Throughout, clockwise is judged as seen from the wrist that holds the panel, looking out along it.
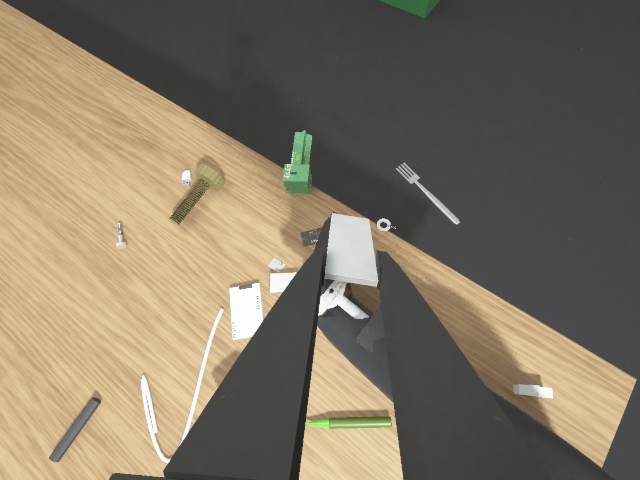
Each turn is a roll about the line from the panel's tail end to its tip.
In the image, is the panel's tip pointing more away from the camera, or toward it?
Away
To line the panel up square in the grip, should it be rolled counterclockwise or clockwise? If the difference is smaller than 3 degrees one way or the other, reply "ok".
Counterclockwise
